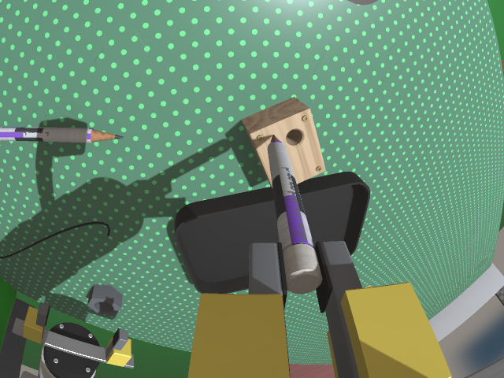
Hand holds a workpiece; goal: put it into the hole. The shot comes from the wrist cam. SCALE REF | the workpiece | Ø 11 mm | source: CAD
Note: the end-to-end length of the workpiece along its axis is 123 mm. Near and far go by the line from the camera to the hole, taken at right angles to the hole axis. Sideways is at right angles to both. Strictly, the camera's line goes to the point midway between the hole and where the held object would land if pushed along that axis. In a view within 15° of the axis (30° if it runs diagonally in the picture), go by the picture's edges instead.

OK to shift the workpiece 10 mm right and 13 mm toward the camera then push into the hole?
No. That move goes the wrong way. Tilt the workpiece's tail end 7° right and 12° away from the camera, pivoting on its leading end. Move the workpiece 10 mm right and 13 mm away from the camera. Then push it straight in.
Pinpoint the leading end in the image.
[273, 135]
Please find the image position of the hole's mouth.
[294, 138]
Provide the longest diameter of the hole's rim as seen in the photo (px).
18
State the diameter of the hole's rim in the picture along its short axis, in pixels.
15
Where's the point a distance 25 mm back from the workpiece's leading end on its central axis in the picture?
[276, 149]
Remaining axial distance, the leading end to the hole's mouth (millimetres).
1 mm
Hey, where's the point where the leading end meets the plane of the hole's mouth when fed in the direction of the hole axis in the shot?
[273, 134]
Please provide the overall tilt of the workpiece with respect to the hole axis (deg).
14
